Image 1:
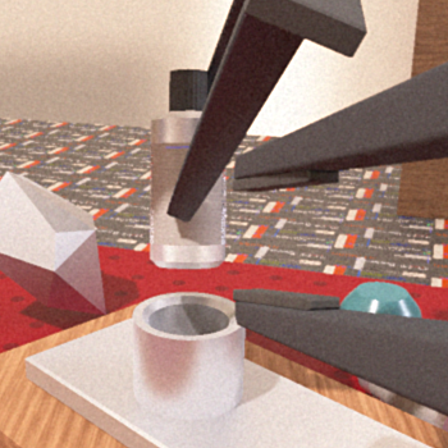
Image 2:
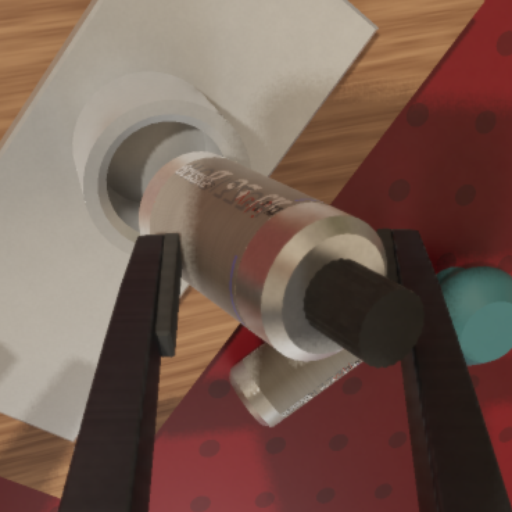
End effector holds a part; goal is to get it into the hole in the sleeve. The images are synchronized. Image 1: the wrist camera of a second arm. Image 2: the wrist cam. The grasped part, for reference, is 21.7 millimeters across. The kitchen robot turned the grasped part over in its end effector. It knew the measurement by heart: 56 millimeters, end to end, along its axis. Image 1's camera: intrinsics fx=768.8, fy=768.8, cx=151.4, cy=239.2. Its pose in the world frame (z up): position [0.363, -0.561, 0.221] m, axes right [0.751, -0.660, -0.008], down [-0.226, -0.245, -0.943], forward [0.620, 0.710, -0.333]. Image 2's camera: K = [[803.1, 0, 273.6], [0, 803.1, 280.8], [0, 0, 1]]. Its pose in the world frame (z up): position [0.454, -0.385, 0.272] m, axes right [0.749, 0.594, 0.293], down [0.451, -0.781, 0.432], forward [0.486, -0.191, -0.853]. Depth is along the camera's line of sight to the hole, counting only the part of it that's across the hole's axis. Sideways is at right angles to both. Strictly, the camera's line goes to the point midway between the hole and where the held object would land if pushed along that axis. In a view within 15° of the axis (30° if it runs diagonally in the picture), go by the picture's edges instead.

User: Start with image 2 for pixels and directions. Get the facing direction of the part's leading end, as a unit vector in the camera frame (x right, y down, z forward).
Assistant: [-0.54, -0.34, 0.77]
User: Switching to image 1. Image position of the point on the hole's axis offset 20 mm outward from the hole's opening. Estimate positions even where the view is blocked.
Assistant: (189, 251)
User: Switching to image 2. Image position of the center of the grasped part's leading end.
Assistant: (190, 208)
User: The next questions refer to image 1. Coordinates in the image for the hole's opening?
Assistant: (188, 314)
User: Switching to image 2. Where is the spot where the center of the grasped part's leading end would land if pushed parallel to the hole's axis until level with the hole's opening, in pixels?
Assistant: (174, 181)
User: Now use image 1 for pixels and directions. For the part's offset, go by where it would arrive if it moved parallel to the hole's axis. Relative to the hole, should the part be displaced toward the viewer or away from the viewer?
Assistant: Toward the viewer
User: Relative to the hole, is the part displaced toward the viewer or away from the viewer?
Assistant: Away from the viewer
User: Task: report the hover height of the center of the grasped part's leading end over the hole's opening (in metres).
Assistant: 0.0151 m
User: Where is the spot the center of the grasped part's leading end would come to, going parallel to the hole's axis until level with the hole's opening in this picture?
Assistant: (187, 313)
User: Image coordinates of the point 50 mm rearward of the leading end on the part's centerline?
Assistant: (188, 91)
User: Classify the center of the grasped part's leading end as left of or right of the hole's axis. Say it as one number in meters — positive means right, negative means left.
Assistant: -0.0004
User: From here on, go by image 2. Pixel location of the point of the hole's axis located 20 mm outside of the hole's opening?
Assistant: (190, 222)
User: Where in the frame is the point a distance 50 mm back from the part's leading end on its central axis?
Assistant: (365, 312)
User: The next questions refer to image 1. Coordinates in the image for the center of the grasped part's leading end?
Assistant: (187, 265)
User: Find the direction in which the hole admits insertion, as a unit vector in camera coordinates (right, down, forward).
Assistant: [0.01, 0.94, 0.33]
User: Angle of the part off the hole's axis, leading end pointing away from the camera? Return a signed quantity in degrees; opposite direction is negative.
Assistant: -16
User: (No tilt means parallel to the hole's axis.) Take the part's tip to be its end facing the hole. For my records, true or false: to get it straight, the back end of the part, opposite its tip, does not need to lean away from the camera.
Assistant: True
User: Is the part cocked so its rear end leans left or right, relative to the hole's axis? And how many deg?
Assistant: 0°
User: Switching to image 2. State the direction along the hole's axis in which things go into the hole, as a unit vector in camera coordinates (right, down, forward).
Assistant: [-0.29, -0.43, 0.85]
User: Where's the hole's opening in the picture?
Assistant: (169, 184)
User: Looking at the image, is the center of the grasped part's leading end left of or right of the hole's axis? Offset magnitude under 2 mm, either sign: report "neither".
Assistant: neither
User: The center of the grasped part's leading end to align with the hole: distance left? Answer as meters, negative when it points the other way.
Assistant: 0.0010
